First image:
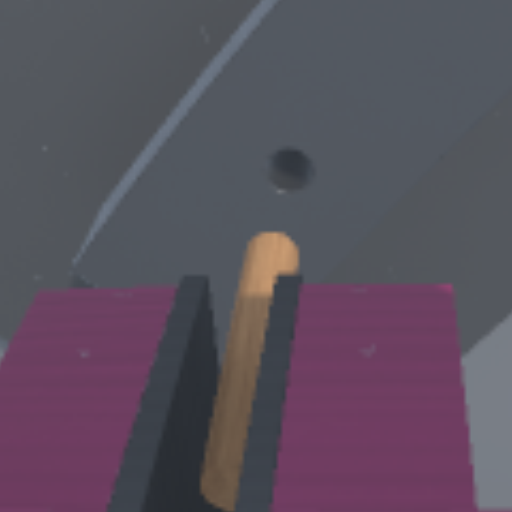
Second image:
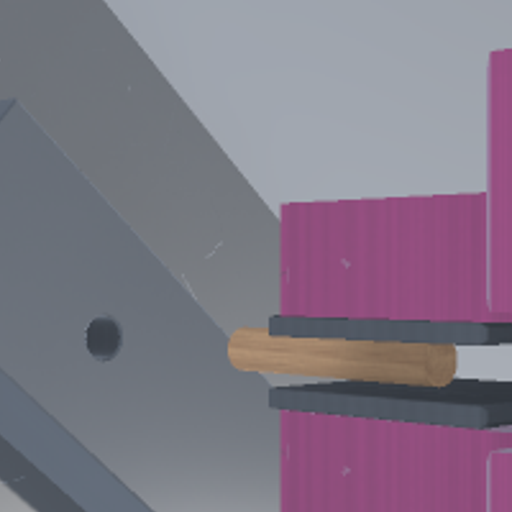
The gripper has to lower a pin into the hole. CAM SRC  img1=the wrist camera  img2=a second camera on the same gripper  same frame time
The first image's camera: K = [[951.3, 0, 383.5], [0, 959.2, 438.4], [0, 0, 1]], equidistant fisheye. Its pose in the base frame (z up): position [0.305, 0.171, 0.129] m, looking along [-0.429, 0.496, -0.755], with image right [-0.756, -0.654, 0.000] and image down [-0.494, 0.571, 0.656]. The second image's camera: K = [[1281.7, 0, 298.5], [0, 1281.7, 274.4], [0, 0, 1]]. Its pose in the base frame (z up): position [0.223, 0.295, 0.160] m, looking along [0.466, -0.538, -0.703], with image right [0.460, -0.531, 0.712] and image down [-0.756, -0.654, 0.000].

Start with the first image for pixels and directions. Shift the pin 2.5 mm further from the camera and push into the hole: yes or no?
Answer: No. Swing the pin's back end 2.6° nearer to the camera, pivoting on its tip. Then make that move, and guide it straight in.

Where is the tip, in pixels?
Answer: (272, 255)

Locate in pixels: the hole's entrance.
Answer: (289, 171)

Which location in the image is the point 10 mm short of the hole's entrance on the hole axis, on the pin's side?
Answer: (281, 210)

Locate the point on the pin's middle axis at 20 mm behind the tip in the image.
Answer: (249, 393)

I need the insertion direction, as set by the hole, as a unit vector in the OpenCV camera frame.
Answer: [0.00, -0.66, 0.75]

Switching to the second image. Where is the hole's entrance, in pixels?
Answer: (104, 337)

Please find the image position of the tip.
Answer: (244, 348)

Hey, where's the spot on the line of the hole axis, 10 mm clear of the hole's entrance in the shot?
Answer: (153, 340)

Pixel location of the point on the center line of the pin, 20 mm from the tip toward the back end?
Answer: (367, 356)

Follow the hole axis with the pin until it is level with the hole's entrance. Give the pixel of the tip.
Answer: (119, 341)

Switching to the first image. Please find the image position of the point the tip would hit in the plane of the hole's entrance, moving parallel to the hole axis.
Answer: (292, 153)
